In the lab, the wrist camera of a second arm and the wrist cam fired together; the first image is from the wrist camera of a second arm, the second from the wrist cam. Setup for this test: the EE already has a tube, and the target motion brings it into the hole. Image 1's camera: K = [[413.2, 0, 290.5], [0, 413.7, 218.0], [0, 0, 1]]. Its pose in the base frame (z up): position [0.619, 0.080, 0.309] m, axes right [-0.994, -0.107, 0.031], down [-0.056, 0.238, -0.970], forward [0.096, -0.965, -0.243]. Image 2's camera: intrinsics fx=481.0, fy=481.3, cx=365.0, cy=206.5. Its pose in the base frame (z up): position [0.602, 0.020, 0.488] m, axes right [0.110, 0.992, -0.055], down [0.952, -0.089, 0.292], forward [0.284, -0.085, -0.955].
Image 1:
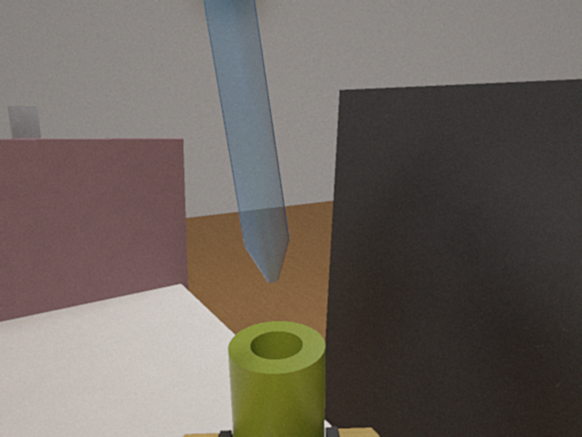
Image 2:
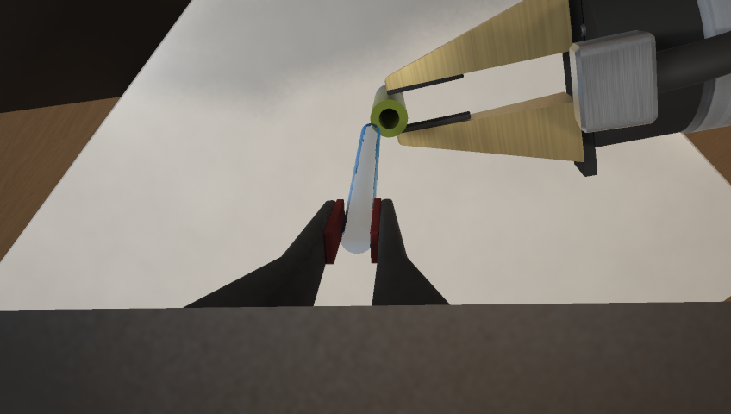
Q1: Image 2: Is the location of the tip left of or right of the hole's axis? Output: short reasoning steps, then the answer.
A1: Tip at [371, 127], hole at [389, 118]
Gap along the axis ≈ 8.7 mm
Pushed straight in, it lands at [372, 124]
Its miss has a component of 16.8 px left
Scale that way ≈ 2.22 px/mm
Offset = 16.8 / 2.22 = 7.6 mm
So: left
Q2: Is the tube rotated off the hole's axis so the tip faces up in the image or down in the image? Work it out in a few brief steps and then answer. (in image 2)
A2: Tip at [371, 127]
50 mm back along its center line: [365, 172]
If it were straight, that would be at [366, 154]
The difference has a component of 17.8 px down in the image
At about 2.86 px/mm, that's 17.8 / 2.86 = 6.2 mm
Its back end leans asin(6.2 / 50) = 7° that way, so its tip points up in the image
So: up
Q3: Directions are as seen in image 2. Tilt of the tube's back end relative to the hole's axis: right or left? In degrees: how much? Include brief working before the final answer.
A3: Tip at [371, 127]
50 mm back along its center line: [365, 172]
If it were straight, that would be at [366, 154]
The difference has a component of 0.8 px left
At about 2.94 px/mm, that's 0.8 / 2.94 = 0.3 mm
Its back end leans asin(0.3 / 50) = 0° that way
So: 0°
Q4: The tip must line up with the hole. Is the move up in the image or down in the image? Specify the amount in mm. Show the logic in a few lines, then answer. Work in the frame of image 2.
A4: Tip at [371, 127], hole at [389, 118]
Gap along the axis ≈ 8.7 mm
Pushed straight in, it lands at [372, 124]
Its miss has a component of 5.4 px down in the image
Scale that way ≈ 2.22 px/mm
Offset = 5.4 / 2.22 = 2.4 mm
So: up, 2.4 mm
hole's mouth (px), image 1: [276, 344]
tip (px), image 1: [273, 280]
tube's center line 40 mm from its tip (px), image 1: [238, 57]
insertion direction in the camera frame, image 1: [0.02, 0.97, 0.24]
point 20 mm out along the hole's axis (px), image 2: [389, 126]
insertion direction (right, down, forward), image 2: [0.05, -0.34, 0.94]
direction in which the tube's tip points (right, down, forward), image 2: [0.05, -0.45, 0.89]
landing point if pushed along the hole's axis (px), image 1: [274, 322]
